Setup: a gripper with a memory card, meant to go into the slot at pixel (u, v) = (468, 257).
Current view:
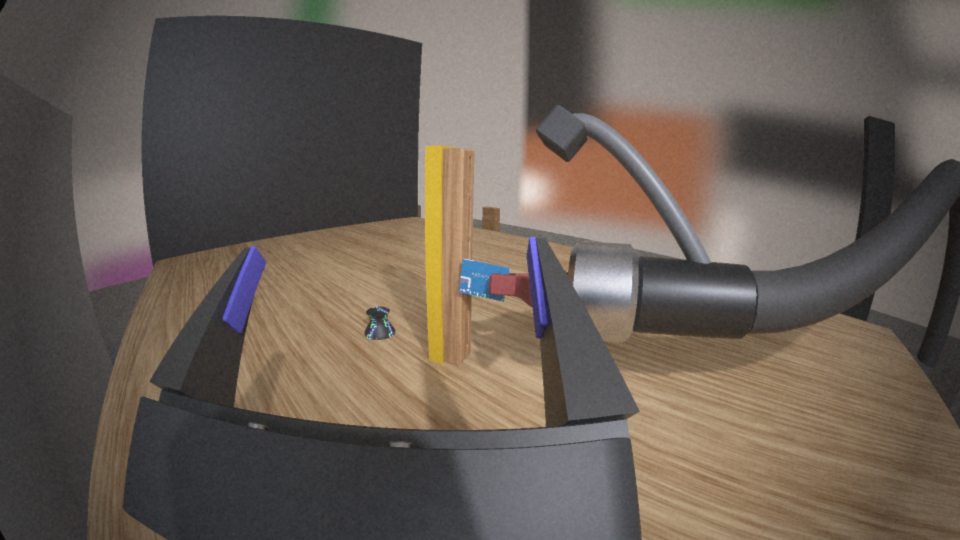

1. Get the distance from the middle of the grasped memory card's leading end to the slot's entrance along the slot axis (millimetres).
2 mm
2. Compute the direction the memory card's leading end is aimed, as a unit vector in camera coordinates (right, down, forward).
[-0.97, -0.20, 0.15]
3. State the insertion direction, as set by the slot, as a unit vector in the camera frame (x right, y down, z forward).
[-0.93, -0.13, 0.34]
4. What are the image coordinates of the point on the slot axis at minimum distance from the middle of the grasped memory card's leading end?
(470, 258)
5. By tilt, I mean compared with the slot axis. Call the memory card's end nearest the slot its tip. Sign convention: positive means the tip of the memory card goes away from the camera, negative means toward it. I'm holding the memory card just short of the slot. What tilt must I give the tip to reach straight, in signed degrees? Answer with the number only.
12
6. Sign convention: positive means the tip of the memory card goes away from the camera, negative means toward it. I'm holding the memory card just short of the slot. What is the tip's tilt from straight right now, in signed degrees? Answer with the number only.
-12
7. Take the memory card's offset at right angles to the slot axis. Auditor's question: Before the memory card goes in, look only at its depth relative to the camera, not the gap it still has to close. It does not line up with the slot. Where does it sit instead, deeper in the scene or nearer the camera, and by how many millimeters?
Nearer the camera, 13 mm
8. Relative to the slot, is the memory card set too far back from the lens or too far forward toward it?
Too far forward toward the lens, 13 mm.
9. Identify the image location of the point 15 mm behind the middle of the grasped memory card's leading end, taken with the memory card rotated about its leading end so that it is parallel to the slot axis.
(481, 278)
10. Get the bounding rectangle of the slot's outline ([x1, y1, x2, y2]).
[467, 240, 469, 275]
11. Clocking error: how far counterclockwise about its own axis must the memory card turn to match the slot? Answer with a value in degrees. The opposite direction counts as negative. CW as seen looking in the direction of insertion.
-1
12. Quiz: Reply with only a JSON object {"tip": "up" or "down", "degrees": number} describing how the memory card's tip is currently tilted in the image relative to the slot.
{"tip": "up", "degrees": 4}
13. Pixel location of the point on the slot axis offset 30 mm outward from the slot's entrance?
(508, 263)
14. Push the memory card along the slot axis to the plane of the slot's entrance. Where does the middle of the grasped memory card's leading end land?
(458, 275)
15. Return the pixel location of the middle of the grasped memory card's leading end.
(461, 275)
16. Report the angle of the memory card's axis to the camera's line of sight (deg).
78°
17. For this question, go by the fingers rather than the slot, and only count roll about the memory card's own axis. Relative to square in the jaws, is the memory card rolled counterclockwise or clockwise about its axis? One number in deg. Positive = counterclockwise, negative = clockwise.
+12
